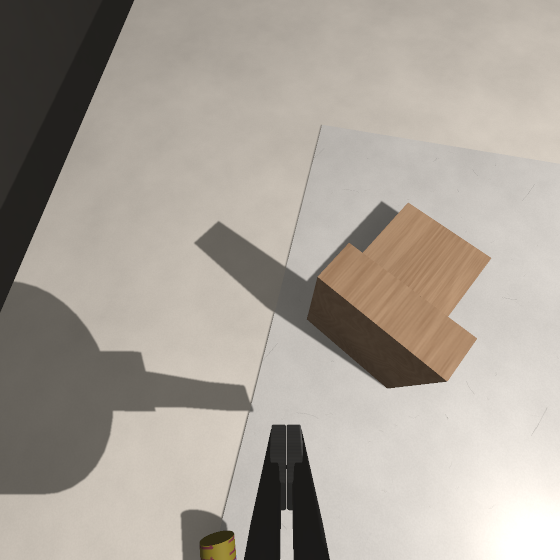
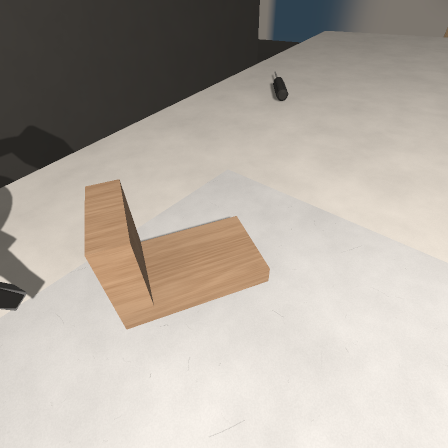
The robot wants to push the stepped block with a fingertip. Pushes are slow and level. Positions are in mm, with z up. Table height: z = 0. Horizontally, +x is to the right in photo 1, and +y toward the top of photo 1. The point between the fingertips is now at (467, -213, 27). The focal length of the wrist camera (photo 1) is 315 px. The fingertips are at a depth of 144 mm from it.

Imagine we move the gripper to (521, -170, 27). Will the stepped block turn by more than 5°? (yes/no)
yes

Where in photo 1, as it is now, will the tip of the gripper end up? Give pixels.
(393, 340)

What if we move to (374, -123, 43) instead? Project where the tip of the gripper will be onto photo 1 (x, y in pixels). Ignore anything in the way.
(105, 245)
